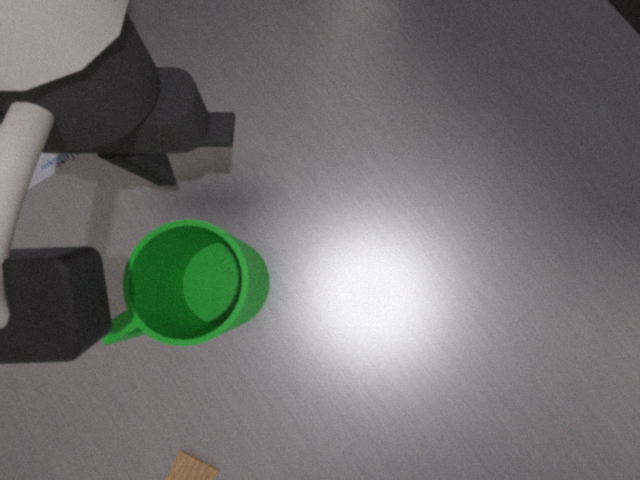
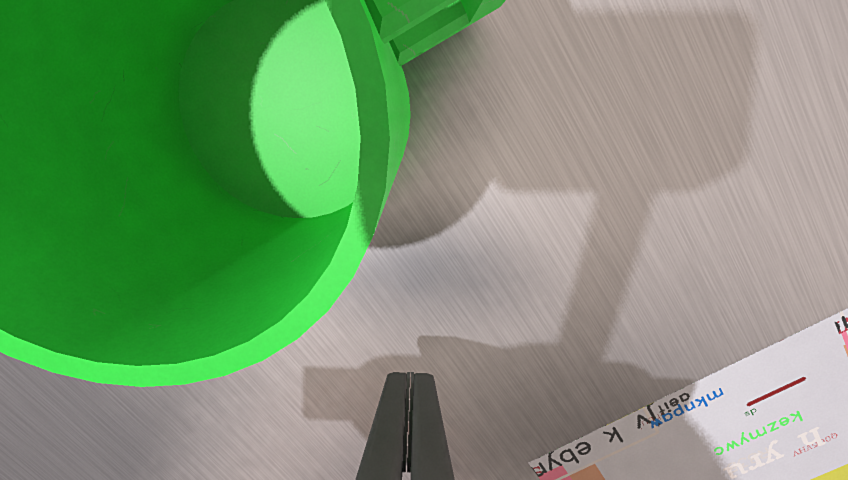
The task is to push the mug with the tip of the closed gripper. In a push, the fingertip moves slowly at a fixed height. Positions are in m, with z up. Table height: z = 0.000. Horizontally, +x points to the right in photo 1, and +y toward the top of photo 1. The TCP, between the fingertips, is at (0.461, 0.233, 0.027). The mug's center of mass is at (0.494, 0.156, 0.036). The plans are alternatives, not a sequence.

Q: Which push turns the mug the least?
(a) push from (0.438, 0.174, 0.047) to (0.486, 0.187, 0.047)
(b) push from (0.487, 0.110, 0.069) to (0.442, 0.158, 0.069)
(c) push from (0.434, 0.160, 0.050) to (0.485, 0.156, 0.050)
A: (c)

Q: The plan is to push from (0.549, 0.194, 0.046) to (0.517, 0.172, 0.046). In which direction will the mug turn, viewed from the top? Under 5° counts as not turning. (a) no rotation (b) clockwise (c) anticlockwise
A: a

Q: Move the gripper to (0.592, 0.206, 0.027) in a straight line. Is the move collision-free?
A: Yes.
